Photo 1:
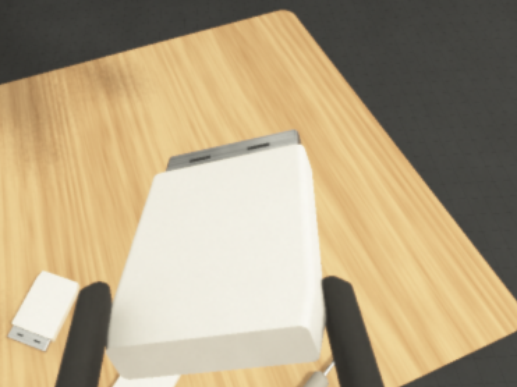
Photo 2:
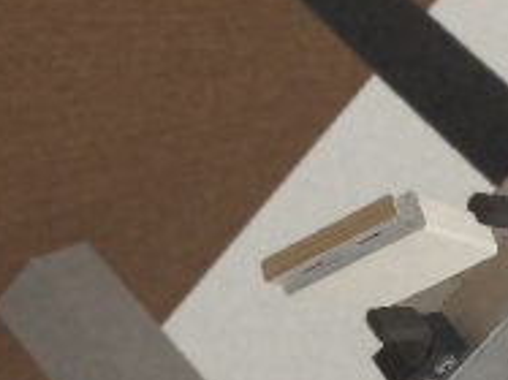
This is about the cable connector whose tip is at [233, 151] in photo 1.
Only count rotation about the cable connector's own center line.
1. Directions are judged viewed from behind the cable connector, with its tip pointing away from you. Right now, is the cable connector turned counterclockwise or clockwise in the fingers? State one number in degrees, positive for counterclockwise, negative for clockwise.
18.5
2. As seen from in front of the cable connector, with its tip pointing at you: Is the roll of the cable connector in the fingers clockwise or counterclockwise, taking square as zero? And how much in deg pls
18.5° clockwise
